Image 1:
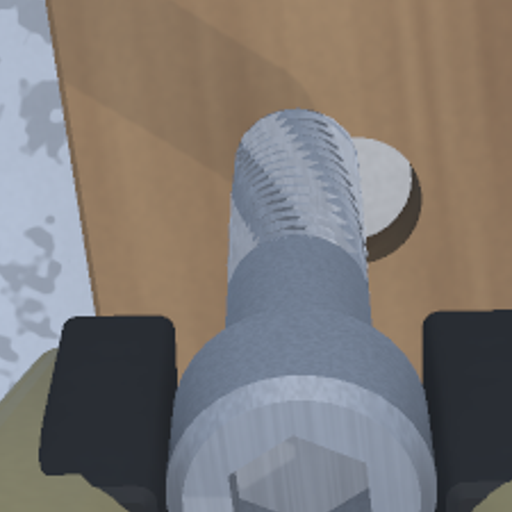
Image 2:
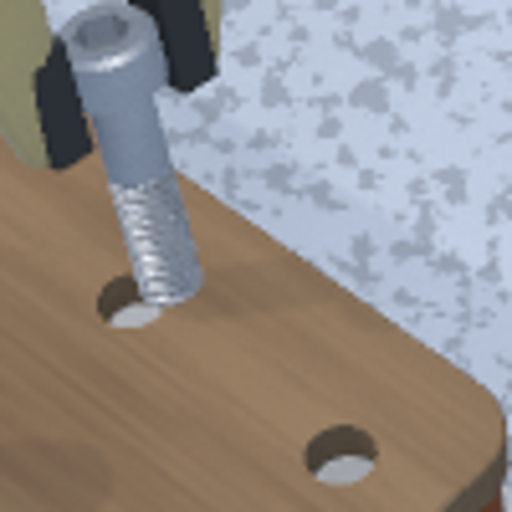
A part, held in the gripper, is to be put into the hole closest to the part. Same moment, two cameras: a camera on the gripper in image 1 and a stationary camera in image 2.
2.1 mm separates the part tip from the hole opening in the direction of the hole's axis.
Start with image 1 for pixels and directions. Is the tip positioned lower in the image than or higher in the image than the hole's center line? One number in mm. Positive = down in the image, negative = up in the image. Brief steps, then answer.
Tip at (295, 163), hole at (356, 201)
Gap along the axis ≈ 2.1 mm
Pushed straight in, it lands at (293, 155)
Its miss has a component of 46.3 px up in the image
Scale that way ≈ 15.07 px/mm
Offset = 46.3 / 15.07 = 3.1 mm
Final answer: -3.1
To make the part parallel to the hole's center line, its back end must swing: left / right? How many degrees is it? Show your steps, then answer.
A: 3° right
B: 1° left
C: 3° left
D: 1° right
Tip at (295, 163)
30 mm back along its center line: (299, 411)
If it were straight, that would be at (332, 310)
The difference has a component of 31.2 px left
At about 20.58 px/mm, that's 31.2 / 20.58 = 1.5 mm
Its back end leans asin(1.5 / 30) = 3° that way, so its tip points right
Final answer: A
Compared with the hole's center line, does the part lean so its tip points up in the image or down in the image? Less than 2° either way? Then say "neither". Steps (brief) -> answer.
Tip at (295, 163)
30 mm back along its center line: (299, 411)
If it were straight, that would be at (332, 310)
The difference has a component of 103.5 px down in the image
At about 19.5 px/mm, that's 103.5 / 19.5 = 5.3 mm
Its back end leans asin(5.3 / 30) = 10° that way, so its tip points up in the image
Final answer: up
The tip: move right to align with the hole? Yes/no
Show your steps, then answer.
Tip at (295, 163), hole at (356, 201)
Gap along the axis ≈ 2.1 mm
Pushed straight in, it lands at (293, 155)
Its miss has a component of 63.5 px left
Scale that way ≈ 15.51 px/mm
Offset = 63.5 / 15.51 = 4.1 mm
Final answer: yes
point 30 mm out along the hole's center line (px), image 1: (411, 355)
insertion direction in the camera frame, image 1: [-0.04, -0.26, 0.97]
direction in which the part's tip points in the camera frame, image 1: [0.02, -0.42, 0.91]
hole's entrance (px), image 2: (131, 300)
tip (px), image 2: (171, 285)
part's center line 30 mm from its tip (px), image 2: (116, 87)
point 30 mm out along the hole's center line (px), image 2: (90, 132)
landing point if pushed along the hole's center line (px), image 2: (174, 296)
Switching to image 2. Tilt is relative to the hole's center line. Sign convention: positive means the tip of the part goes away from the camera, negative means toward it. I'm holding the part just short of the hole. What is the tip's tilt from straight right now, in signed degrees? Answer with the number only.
-10
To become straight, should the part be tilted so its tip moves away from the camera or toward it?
It should be tilted so its tip moves away from the camera.
